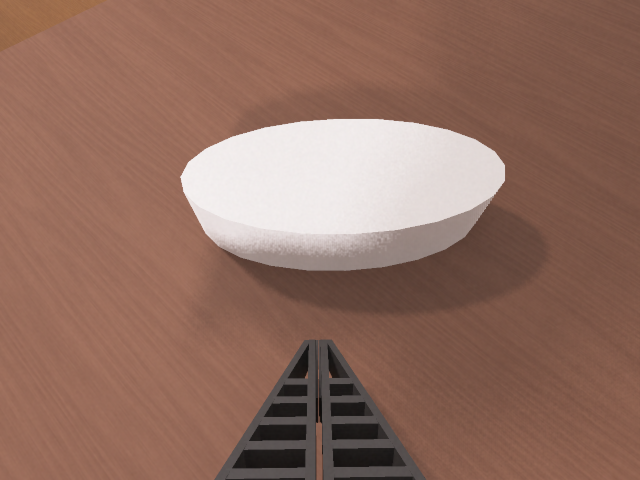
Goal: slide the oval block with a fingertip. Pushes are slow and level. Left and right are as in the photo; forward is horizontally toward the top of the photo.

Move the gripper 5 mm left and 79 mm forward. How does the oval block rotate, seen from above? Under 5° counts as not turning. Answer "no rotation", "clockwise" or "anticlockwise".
clockwise

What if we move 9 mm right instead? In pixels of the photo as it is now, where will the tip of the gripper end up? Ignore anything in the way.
(343, 351)
